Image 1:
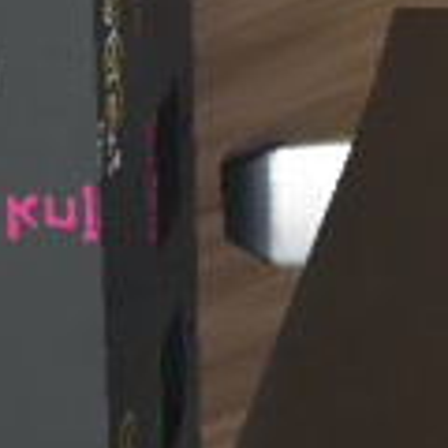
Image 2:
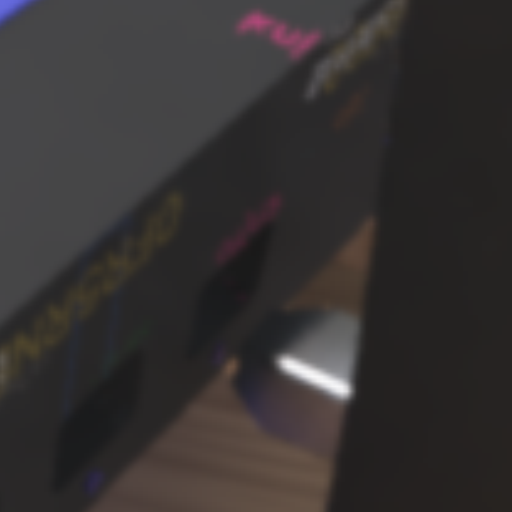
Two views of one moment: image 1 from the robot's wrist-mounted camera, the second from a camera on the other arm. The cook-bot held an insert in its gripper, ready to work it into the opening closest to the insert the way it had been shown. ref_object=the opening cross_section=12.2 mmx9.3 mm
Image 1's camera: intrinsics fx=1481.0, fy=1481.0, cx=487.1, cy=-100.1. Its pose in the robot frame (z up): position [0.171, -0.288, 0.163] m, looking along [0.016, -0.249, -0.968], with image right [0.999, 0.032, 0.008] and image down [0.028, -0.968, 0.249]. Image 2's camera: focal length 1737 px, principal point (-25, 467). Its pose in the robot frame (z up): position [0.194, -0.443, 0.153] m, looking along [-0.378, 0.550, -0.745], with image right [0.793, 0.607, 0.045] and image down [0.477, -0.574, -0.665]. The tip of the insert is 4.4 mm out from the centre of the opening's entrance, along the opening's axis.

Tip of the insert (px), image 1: (226, 195)
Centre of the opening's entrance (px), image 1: (168, 163)
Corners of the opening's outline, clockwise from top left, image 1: (177, 71), (180, 207), (158, 260), (154, 115)
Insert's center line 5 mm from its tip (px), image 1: (287, 191)
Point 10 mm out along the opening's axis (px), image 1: (292, 166)
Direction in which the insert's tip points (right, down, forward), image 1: [-1.00, 0.07, -0.01]
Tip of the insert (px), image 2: (250, 347)
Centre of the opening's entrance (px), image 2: (230, 290)
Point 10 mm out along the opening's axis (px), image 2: (331, 342)
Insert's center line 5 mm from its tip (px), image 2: (303, 371)
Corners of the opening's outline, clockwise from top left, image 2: (199, 287), (275, 213), (257, 293), (184, 367)
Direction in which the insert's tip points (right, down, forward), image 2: [-0.84, -0.44, 0.31]
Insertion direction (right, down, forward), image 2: [-0.79, -0.48, 0.38]
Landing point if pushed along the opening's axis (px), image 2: (206, 323)
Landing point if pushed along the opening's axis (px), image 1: (172, 194)

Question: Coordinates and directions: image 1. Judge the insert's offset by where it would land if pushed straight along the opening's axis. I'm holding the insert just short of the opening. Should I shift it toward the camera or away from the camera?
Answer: I should shift it toward the camera.

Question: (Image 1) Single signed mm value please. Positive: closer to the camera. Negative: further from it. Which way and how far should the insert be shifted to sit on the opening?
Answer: 2.8

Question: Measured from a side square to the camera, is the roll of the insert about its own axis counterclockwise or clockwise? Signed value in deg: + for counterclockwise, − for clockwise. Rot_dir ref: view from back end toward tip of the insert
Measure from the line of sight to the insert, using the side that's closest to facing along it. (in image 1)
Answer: +19

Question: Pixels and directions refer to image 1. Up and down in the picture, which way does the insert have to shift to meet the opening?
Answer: Up

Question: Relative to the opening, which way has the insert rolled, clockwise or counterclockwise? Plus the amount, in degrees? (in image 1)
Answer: 6° clockwise
